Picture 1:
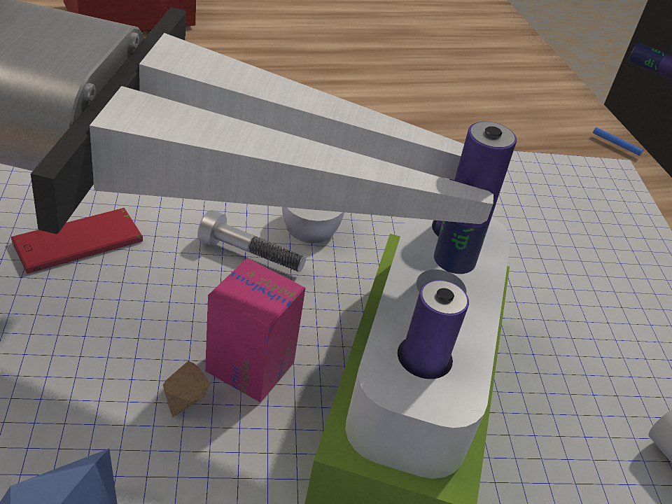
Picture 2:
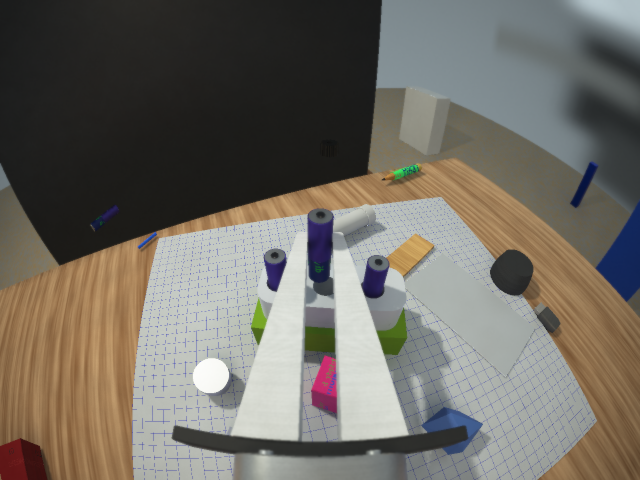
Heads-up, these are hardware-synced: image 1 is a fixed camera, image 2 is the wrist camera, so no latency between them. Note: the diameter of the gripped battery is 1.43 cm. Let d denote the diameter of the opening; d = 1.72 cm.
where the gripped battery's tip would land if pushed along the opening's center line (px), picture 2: (319, 283)
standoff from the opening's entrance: 9.3 mm
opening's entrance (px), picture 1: (441, 287)
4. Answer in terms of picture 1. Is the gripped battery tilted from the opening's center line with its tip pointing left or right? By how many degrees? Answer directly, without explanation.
1 deg right
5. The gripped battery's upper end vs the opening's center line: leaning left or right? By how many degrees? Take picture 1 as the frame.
1 deg left
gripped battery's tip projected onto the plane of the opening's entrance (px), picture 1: (448, 279)
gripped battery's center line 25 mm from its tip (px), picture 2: (319, 248)
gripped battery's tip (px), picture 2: (319, 274)
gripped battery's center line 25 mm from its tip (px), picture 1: (472, 201)
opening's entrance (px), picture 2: (325, 285)
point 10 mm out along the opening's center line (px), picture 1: (448, 265)
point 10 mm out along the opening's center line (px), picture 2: (325, 276)
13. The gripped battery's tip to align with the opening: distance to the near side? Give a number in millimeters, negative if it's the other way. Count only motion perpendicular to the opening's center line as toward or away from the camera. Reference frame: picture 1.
4.6
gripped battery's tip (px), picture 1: (454, 259)
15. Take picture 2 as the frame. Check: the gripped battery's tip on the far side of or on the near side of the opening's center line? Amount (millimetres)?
2.0 mm to the far side
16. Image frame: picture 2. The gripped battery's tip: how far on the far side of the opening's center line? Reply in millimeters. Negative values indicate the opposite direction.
2.0
